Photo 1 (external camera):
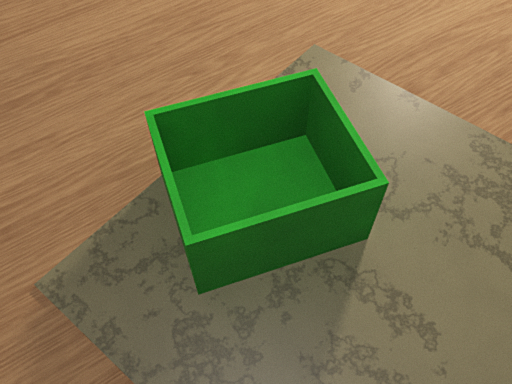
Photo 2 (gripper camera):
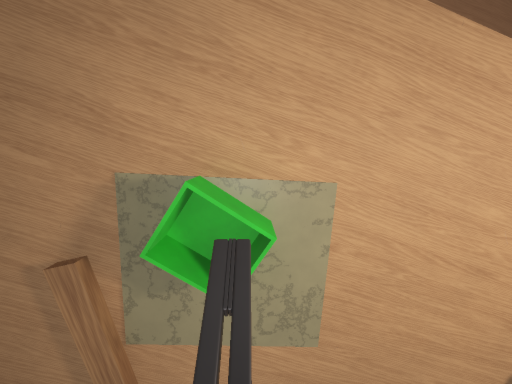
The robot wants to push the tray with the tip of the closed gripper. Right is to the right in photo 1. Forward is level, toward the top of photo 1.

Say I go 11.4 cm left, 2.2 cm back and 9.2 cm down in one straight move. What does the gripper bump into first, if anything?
Nothing
